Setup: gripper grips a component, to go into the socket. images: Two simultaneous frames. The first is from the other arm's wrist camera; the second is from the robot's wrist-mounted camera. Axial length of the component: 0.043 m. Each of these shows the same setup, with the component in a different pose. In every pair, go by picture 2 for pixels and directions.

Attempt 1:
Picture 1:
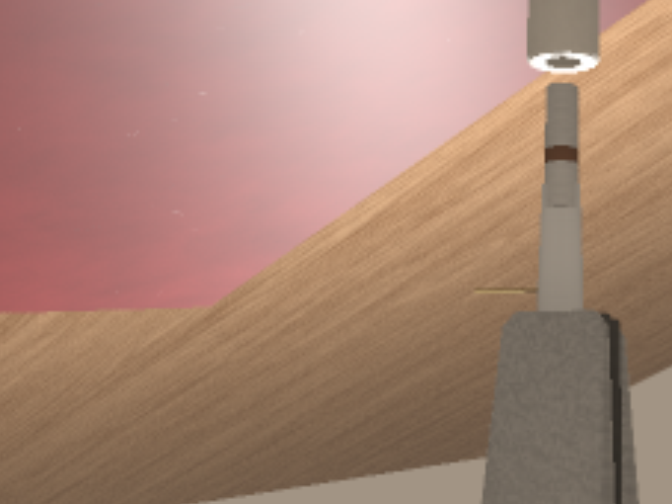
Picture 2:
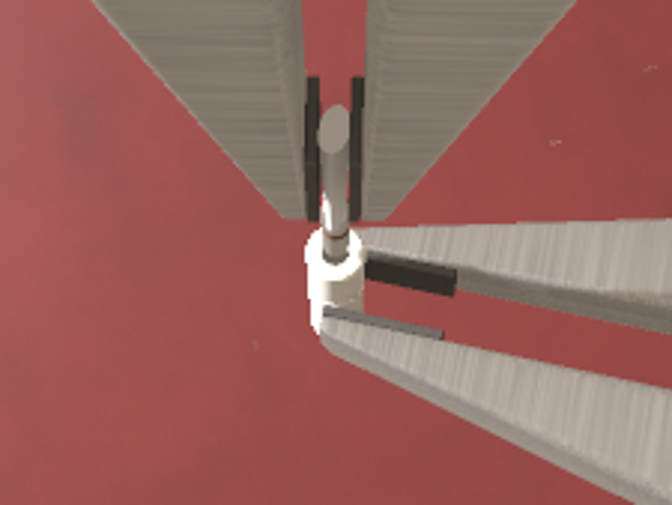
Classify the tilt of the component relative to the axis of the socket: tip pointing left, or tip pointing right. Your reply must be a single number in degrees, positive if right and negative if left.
0
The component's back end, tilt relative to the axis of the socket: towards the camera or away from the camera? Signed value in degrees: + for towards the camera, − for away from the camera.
0
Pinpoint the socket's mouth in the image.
(335, 251)
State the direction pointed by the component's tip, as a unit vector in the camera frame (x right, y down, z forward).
[0.01, 0.38, 0.93]

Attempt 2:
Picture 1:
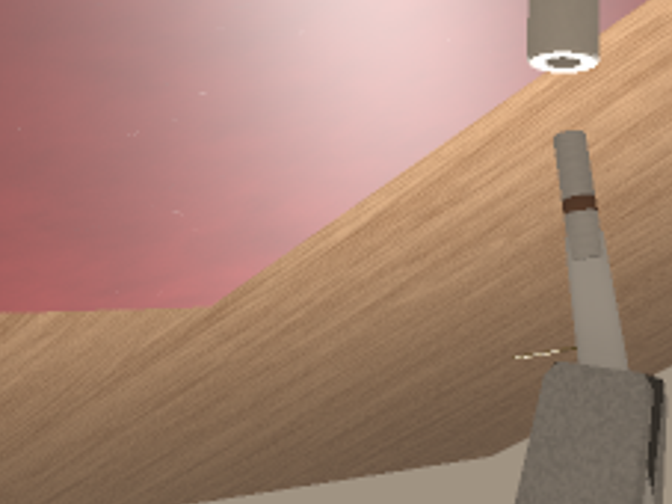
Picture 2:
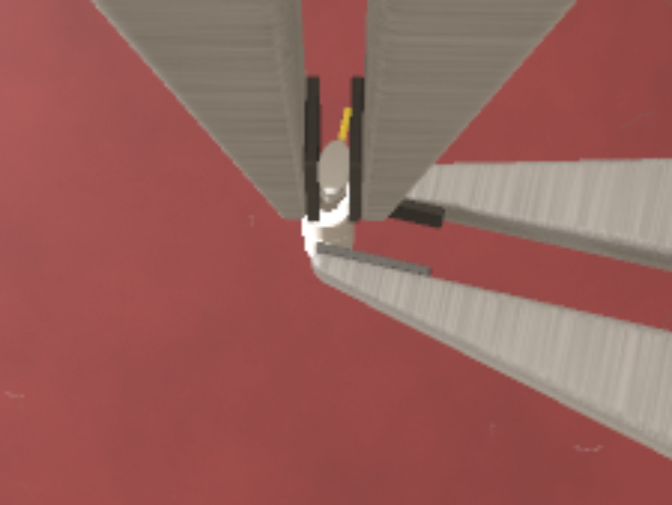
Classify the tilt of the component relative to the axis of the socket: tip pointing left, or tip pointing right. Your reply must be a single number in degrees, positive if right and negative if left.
0
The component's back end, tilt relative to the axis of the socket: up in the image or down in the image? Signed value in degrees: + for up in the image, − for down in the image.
-9
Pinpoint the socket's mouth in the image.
(327, 198)
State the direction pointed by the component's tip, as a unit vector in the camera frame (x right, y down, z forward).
[0.00, 0.09, 1.00]

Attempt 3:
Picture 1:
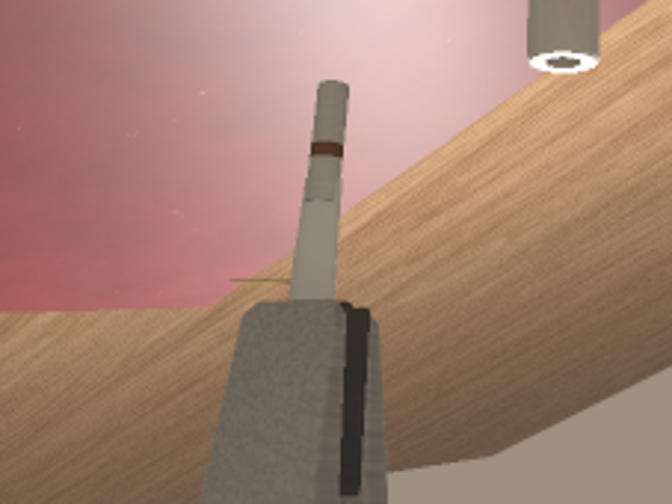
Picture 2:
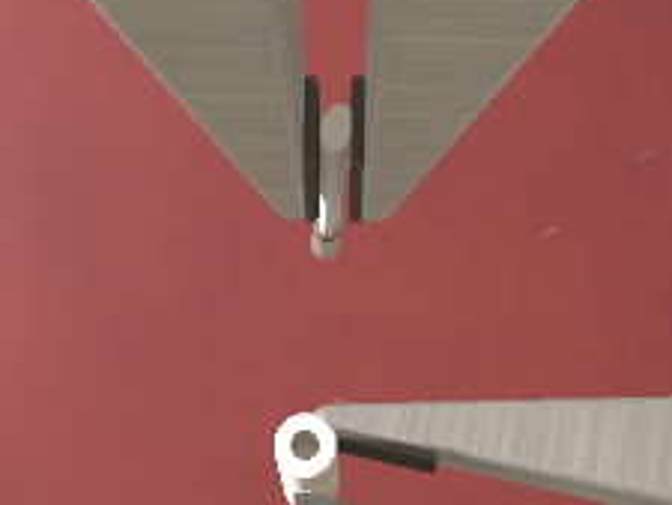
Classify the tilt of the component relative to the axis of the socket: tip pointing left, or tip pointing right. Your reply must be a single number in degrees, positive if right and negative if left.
-2
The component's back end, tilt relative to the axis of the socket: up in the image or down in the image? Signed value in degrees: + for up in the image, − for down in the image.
0
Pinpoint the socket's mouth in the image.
(306, 444)
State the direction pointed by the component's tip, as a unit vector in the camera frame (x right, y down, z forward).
[-0.04, 0.39, 0.92]

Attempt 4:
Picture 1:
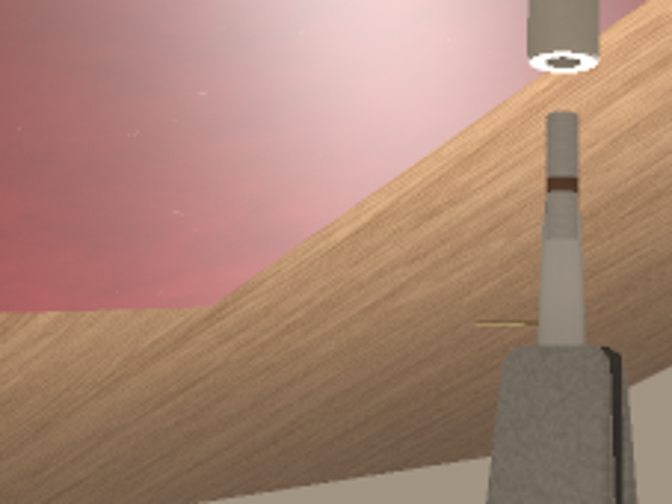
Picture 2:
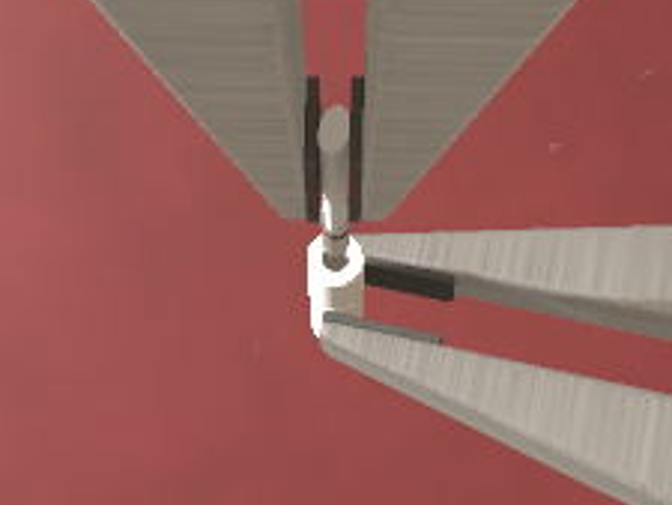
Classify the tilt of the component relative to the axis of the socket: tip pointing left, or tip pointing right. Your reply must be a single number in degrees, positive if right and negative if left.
0
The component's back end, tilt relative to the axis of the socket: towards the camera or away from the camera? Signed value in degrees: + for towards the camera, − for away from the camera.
0
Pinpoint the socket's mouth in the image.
(336, 258)
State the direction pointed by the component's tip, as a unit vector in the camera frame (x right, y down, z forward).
[0.01, 0.38, 0.93]

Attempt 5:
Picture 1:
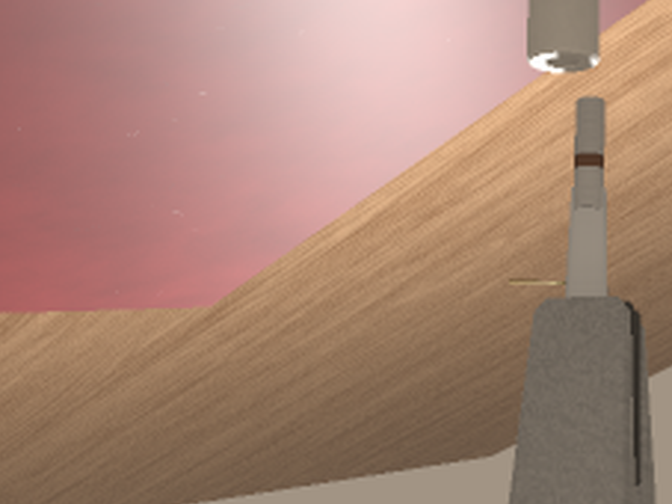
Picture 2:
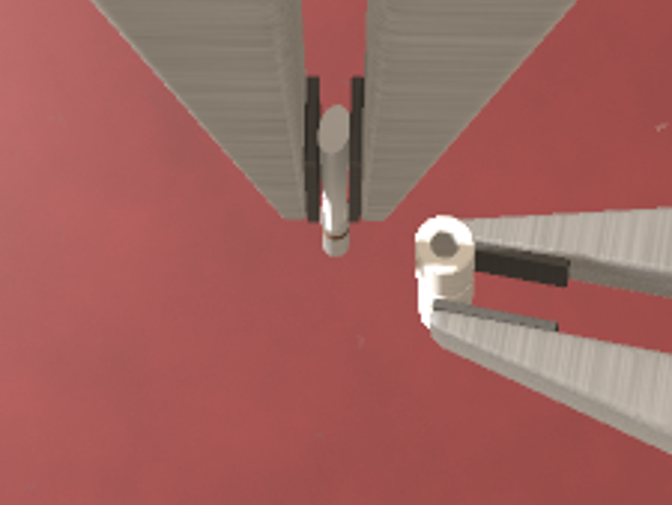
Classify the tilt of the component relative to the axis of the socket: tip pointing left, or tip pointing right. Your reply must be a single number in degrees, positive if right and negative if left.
-5
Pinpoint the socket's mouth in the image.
(444, 243)
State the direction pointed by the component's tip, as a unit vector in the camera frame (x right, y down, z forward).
[0.01, 0.38, 0.93]

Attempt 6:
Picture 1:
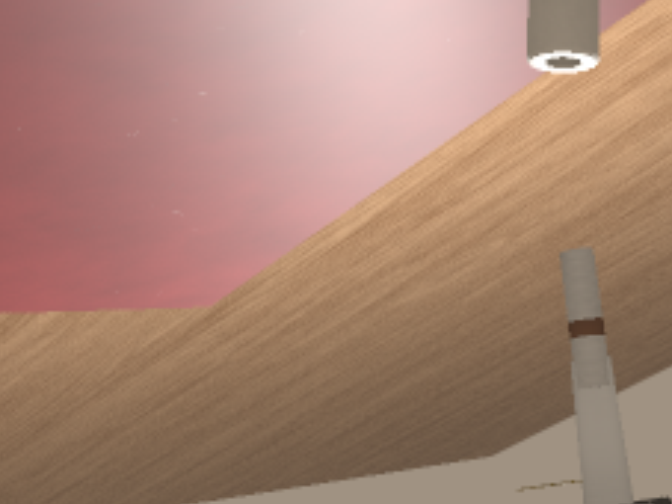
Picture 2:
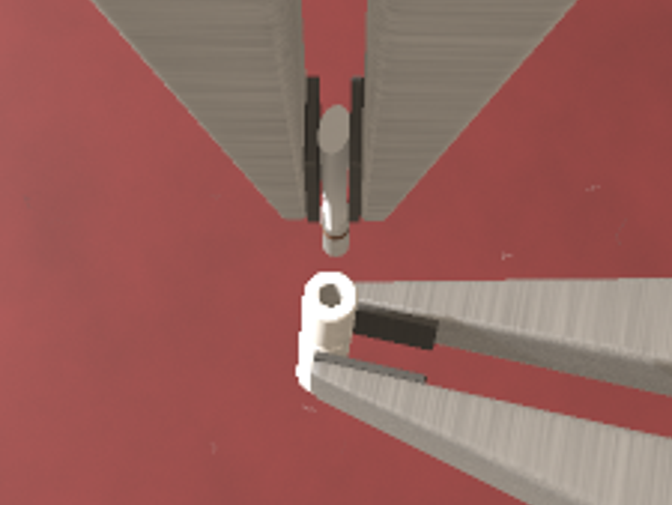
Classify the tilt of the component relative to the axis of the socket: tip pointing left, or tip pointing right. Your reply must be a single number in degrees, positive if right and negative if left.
3
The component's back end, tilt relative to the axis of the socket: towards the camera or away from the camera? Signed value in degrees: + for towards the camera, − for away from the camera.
7
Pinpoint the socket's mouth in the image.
(331, 295)
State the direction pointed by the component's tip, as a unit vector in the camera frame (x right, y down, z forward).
[0.01, 0.38, 0.93]
